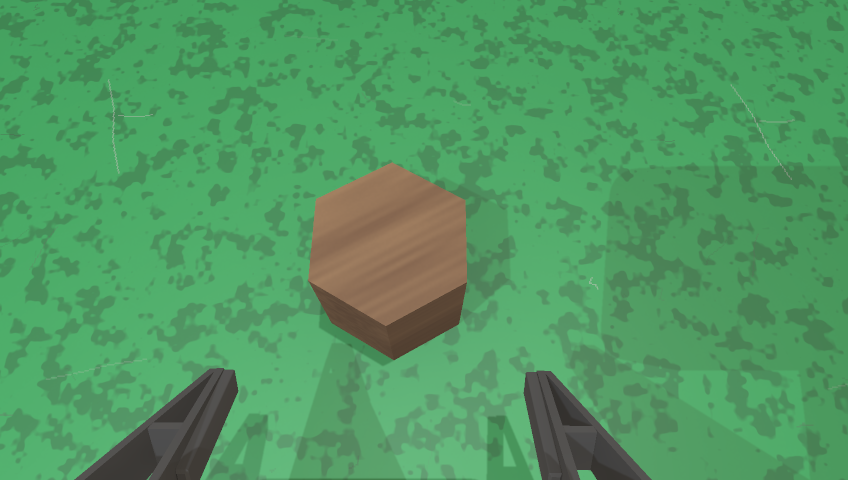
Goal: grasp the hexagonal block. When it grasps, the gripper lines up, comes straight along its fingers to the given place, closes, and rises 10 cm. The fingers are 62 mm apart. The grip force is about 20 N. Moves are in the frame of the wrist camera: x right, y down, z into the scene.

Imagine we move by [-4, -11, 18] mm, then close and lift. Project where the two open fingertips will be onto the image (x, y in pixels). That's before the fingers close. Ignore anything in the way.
[244, 317] and [494, 319]

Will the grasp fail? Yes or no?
Yes

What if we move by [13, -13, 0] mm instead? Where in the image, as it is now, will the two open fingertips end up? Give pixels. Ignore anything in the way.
[298, 320] and [585, 322]

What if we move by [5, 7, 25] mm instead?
[289, 382] and [528, 384]
